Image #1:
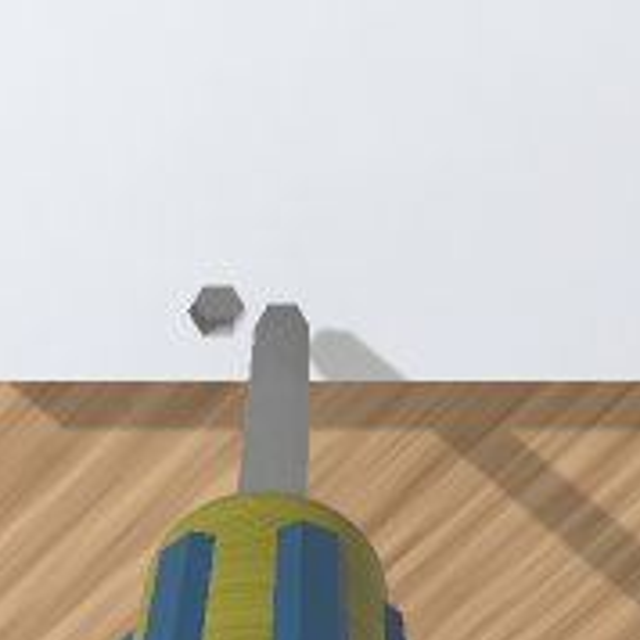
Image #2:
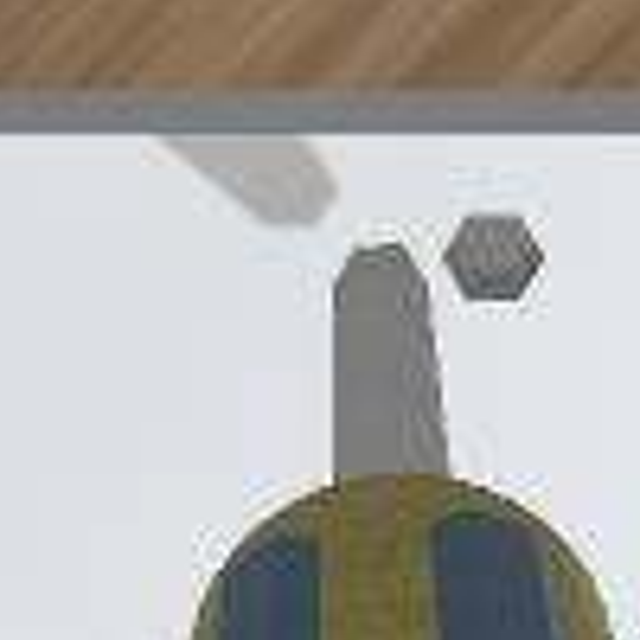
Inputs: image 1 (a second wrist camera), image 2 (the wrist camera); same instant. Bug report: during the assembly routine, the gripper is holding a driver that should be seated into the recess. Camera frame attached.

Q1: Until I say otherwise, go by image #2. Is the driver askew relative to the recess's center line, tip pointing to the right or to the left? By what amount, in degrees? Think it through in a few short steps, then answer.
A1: Tip at (380, 283)
50 mm back along its center line: (393, 524)
If it were straight, that would be at (360, 546)
The difference has a component of 33.1 px to the right
At about 18.75 px/mm, that's 33.1 / 18.75 = 1.8 mm
Its rear end leans asin(1.8 / 50) = 2° that way, so its tip points to the left
Final answer: 2° left
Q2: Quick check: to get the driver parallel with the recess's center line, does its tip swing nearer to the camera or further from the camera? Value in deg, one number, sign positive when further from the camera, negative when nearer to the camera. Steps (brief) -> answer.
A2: Tip at (380, 283)
50 mm back along its center line: (393, 524)
If it were straight, that would be at (360, 546)
The difference has a component of 22.1 px nearer to the camera
At about 17.54 px/mm, that's 22.1 / 17.54 = 1.3 mm
Its rear end leans asin(1.3 / 50) = 1° that way, so its tip points further from the camera
Final answer: -1
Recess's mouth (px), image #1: (217, 311)
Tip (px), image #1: (282, 325)
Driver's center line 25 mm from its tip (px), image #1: (277, 399)
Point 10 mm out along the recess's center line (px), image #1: (216, 336)
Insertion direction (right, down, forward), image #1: [0.00, -0.37, 0.93]
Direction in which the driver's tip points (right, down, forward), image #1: [0.04, -0.39, 0.92]
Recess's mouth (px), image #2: (493, 258)
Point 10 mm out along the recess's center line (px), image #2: (495, 298)
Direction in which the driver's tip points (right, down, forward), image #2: [-0.04, -0.27, 0.96]
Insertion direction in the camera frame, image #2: [0.00, -0.29, 0.96]
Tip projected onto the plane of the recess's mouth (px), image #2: (382, 259)
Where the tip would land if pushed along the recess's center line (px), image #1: (281, 311)
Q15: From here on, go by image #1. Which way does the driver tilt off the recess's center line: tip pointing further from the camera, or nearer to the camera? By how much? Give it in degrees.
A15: 1° nearer
